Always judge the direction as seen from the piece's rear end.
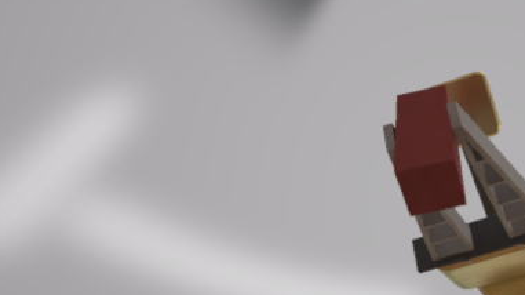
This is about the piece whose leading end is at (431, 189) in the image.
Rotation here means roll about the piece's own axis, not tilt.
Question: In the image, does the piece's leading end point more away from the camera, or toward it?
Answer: Toward
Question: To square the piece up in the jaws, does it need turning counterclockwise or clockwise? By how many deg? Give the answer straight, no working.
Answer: Clockwise, 7°
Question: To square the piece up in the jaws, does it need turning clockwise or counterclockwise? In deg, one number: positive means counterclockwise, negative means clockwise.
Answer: -7
